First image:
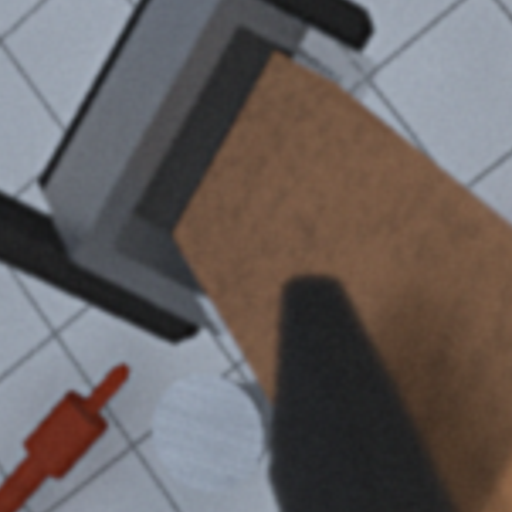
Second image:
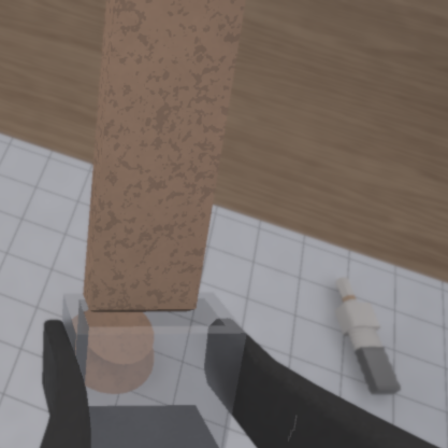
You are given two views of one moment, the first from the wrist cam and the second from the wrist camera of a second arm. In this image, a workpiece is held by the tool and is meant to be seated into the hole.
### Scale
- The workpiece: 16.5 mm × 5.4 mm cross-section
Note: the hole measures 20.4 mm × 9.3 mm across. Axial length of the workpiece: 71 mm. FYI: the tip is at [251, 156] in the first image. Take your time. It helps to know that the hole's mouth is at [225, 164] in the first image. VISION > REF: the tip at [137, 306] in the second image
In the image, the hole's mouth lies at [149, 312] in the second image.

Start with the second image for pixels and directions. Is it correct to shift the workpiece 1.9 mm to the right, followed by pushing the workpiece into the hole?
Yes. It's already straight, so go ahead.
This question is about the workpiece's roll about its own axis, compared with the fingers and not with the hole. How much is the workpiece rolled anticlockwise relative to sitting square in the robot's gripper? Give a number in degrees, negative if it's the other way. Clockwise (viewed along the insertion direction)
-27
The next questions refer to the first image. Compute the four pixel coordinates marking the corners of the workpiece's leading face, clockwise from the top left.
[277, 65], [316, 85], [225, 246], [186, 226]
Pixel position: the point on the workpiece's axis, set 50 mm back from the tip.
[428, 363]
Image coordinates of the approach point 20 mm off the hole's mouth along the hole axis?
[282, 230]
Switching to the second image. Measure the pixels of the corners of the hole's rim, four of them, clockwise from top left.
[79, 299], [204, 298], [225, 325], [89, 326]
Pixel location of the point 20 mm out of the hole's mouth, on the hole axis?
[163, 187]
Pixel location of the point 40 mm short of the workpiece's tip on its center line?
[169, 36]
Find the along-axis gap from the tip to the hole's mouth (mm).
0.2 mm
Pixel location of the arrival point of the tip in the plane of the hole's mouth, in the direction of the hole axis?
[137, 308]
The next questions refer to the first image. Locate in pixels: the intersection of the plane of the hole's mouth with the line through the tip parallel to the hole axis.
[250, 155]
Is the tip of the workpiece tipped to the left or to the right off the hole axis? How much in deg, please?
Right, 1°
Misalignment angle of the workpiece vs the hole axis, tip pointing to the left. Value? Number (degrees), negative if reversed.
-1
